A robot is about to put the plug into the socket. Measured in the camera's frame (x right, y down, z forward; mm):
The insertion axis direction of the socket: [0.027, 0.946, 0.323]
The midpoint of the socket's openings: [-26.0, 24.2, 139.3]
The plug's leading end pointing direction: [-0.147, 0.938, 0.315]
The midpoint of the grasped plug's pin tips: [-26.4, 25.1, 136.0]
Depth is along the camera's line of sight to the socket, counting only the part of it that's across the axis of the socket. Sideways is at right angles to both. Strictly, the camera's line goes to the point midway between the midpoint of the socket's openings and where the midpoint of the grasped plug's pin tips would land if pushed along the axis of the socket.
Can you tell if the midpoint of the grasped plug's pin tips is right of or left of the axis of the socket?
Left
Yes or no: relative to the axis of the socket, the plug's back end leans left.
No
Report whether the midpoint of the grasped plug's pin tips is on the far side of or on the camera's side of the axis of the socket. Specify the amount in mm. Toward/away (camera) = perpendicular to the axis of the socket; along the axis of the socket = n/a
Camera's side, 3.3 mm
